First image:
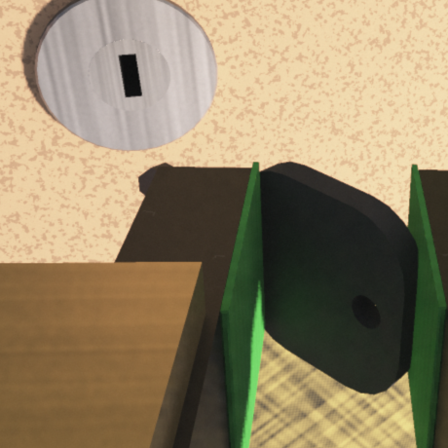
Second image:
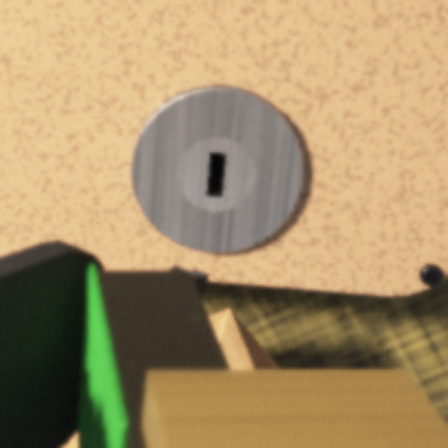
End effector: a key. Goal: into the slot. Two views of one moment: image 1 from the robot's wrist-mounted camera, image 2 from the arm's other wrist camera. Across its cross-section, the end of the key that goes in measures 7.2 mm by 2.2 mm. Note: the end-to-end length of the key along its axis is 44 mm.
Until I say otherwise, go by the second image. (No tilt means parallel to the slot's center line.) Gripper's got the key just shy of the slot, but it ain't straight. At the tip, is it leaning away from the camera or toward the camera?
Away

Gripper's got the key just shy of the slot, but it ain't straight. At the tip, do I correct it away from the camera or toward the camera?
Toward

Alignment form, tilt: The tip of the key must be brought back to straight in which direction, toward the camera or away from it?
The tip must be brought back 2.7° toward the camera.

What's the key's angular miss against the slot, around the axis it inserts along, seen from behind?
2.4 degrees clockwise

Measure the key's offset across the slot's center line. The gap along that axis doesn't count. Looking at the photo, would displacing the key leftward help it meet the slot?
No

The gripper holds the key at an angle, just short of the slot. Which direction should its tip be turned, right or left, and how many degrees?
Left, 33.4 degrees

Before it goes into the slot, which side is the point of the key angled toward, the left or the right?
It's angled toward the right.
